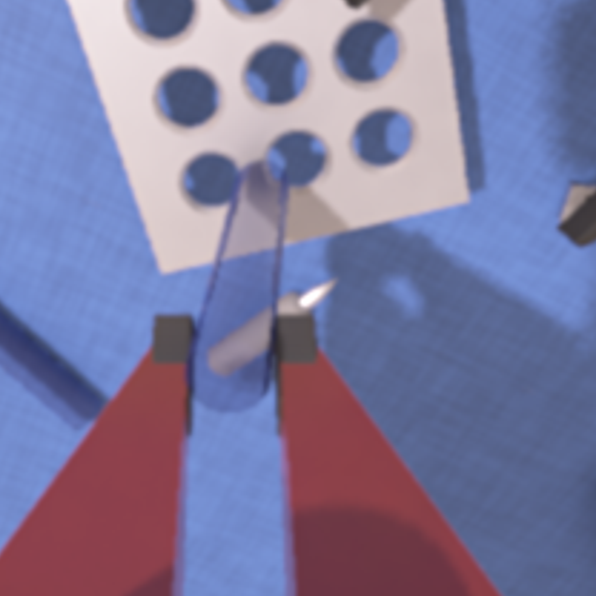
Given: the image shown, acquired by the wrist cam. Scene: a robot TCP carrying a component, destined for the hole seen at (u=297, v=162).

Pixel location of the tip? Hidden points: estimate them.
(262, 185)
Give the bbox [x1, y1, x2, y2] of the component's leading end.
[237, 161, 287, 208]
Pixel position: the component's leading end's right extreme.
(287, 182)
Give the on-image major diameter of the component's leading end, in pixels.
50 px
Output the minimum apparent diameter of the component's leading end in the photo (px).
47 px
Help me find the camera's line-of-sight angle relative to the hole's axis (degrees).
21°
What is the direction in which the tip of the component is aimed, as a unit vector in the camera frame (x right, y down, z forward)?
[0.09, -0.48, 0.87]
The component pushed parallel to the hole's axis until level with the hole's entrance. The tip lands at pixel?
(261, 178)
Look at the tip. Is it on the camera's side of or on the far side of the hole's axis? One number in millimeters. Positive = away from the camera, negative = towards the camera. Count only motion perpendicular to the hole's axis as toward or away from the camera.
3.0
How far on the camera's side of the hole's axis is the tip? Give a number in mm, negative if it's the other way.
-3.0
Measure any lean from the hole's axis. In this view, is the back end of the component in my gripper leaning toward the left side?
Yes
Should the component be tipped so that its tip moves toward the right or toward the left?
Its tip should move toward the left.
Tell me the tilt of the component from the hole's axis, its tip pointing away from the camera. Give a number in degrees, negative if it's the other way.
4
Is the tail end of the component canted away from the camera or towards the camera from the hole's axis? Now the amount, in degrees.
towards, 4°
